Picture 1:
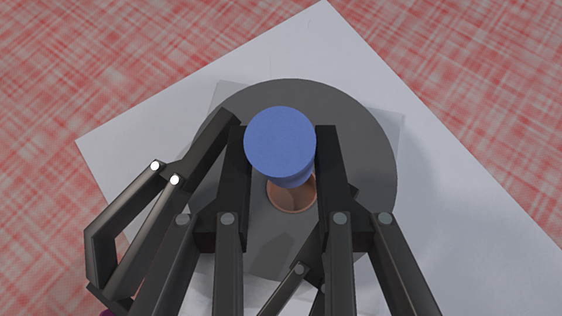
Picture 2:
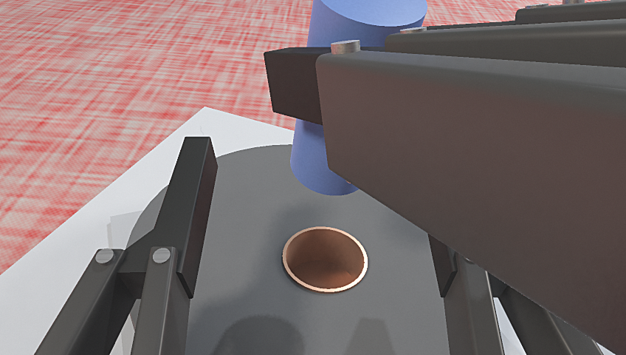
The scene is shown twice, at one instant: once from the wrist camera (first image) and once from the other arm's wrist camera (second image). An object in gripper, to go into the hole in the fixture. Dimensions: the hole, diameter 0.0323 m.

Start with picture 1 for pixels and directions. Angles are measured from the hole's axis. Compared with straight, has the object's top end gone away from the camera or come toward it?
Toward
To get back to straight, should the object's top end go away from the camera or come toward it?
Away
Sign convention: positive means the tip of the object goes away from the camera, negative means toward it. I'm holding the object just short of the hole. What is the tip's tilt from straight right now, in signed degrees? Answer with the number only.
11
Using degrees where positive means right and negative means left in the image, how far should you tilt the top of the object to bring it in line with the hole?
3°
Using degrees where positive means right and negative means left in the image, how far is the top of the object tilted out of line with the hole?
-3°
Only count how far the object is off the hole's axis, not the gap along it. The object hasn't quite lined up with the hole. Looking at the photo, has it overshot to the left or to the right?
It has overshot to the left.
